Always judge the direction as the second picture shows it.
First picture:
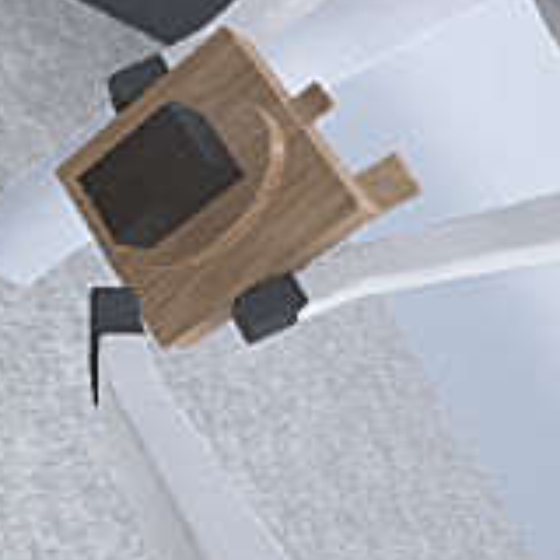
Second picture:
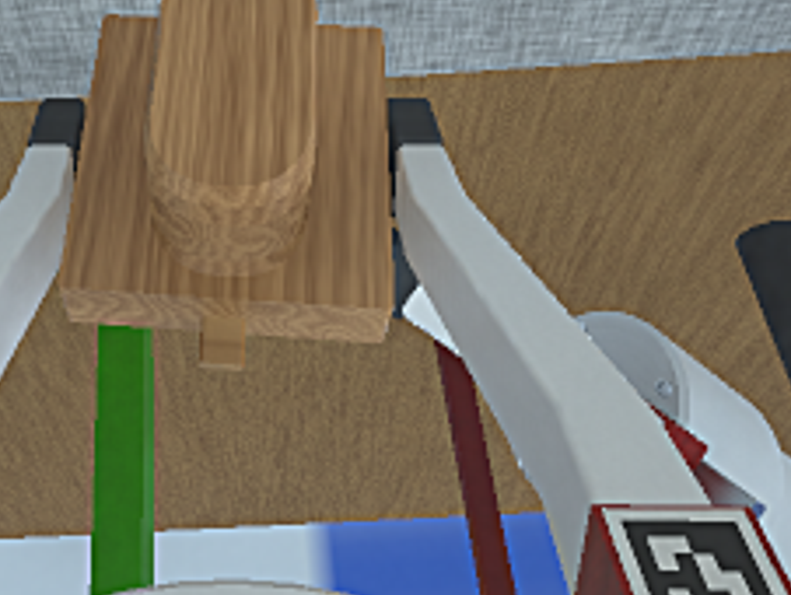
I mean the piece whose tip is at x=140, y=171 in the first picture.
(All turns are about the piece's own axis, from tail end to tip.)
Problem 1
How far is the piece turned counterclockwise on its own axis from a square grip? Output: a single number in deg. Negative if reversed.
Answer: -3.5
